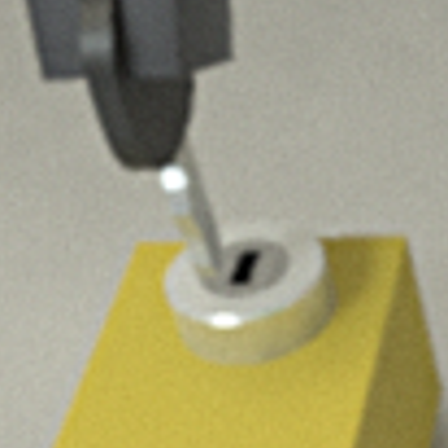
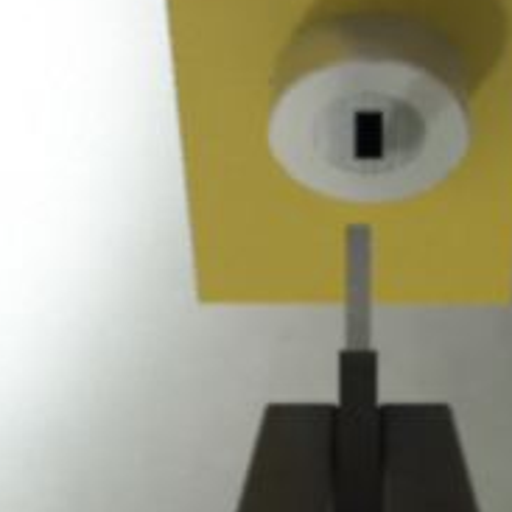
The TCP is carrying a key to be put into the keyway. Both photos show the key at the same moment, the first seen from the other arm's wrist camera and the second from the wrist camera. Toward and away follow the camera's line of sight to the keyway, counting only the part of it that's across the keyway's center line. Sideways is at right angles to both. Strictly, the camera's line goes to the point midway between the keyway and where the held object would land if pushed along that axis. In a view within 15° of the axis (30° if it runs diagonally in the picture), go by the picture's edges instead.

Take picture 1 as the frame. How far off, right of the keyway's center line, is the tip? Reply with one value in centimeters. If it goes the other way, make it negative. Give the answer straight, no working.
-0.4
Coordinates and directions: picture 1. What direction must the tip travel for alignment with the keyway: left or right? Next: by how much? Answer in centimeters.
Right, 0.4 cm
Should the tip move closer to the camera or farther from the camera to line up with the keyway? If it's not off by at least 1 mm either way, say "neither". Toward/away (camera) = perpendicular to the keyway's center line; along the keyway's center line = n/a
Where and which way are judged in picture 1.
Farther
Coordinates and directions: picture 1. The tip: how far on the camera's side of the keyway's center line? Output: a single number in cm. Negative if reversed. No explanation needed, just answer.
0.7
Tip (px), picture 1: (210, 271)
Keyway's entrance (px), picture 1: (244, 268)
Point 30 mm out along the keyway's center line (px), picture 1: (187, 85)
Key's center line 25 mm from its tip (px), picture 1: (159, 114)
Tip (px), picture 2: (358, 229)
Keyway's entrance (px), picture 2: (368, 134)
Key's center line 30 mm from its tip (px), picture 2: (358, 469)
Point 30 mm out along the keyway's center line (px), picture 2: (370, 359)
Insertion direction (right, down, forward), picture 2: [0.00, -0.64, 0.77]
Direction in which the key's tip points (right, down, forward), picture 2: [0.00, -0.64, 0.77]
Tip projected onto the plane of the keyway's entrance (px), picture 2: (358, 187)
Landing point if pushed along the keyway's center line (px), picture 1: (222, 307)
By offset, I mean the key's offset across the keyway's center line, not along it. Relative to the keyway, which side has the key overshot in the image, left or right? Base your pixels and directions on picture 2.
Left
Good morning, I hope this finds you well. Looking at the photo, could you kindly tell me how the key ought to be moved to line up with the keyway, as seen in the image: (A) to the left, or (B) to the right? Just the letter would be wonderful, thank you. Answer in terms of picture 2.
B
